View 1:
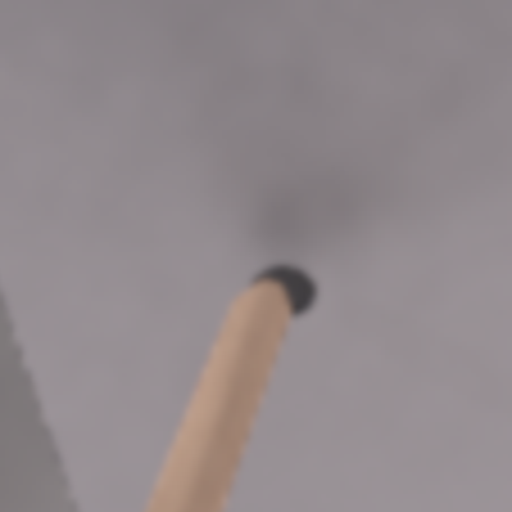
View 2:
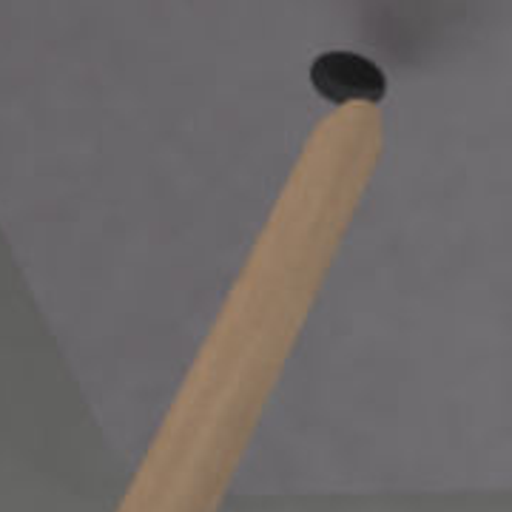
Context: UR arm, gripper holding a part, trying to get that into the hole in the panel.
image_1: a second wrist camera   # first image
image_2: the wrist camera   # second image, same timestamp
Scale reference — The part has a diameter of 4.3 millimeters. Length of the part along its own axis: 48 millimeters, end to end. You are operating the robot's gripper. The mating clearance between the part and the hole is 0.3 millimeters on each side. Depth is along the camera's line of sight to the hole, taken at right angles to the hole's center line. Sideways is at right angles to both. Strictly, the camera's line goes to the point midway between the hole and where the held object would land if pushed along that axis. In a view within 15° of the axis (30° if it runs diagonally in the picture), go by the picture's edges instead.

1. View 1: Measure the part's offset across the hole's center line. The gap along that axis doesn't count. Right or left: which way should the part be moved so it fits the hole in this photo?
right

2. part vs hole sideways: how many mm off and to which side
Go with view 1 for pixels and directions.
1.1 mm, left

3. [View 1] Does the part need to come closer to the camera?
No.

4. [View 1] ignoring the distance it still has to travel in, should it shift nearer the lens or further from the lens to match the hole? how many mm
further from the lens, 1.8 mm

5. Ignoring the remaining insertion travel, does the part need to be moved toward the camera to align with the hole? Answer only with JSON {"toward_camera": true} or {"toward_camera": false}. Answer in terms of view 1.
{"toward_camera": false}
